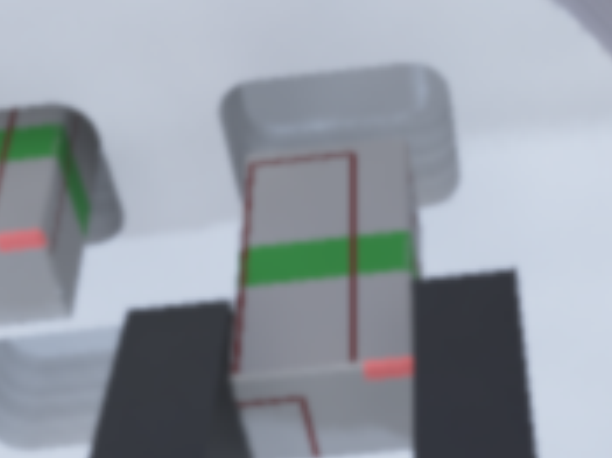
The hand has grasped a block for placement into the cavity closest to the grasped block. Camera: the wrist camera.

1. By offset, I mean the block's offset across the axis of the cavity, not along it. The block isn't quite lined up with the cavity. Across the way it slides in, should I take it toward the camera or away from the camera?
toward
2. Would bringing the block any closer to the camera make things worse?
No
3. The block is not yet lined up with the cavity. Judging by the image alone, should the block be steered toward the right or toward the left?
Toward the right
